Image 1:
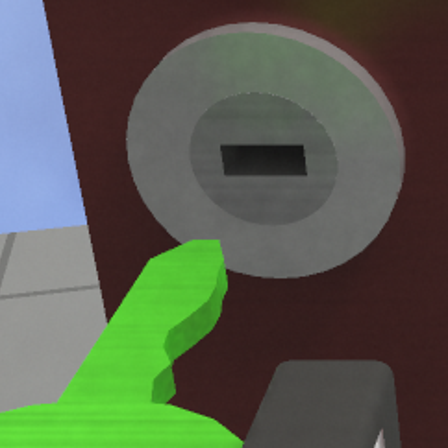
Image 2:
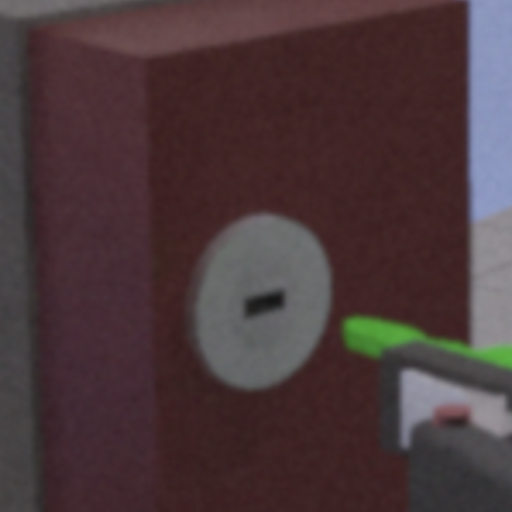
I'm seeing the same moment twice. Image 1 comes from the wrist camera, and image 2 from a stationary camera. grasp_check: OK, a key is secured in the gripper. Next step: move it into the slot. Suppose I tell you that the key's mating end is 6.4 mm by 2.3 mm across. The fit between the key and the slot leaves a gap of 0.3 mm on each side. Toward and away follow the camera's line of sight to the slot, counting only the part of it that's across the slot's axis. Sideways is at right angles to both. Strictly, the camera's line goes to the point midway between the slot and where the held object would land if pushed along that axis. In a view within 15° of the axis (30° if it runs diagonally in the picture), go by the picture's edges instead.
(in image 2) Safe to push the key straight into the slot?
Yes. It's lined up and straight, so push it straight in.
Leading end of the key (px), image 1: x=208, y=253
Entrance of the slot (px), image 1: x=263, y=160
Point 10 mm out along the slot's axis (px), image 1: x=232, y=213
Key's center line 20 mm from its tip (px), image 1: x=120, y=403
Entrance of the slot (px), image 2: x=264, y=303
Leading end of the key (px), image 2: x=351, y=328
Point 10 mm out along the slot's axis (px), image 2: x=315, y=319
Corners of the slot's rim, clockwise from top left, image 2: x=243, y=298, x=284, y=287, x=285, y=308, x=244, y=319
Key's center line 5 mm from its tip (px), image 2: x=377, y=336
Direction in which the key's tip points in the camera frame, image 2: [-0.76, -0.20, 0.62]
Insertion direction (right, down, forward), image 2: [-0.76, -0.19, 0.62]
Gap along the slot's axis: 17.0 mm
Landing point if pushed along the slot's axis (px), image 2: x=265, y=302
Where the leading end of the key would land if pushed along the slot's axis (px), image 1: x=264, y=158
